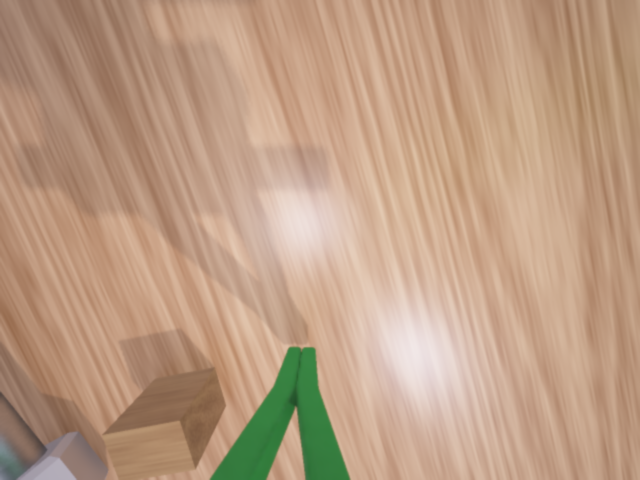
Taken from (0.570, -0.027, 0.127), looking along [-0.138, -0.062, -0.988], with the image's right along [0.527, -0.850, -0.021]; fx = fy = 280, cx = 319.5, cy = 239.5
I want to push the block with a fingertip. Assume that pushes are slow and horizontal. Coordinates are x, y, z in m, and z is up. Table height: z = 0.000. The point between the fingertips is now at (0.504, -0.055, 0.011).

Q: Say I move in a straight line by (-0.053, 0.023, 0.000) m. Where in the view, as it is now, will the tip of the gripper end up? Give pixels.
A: (201, 422)

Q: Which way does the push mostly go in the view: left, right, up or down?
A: left

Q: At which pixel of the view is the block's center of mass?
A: (172, 418)

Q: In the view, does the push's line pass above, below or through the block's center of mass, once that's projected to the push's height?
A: Below it

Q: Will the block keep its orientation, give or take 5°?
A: No.

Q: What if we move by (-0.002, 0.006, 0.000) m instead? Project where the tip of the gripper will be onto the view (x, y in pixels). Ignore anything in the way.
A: (288, 354)

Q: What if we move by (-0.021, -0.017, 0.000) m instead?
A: (309, 411)
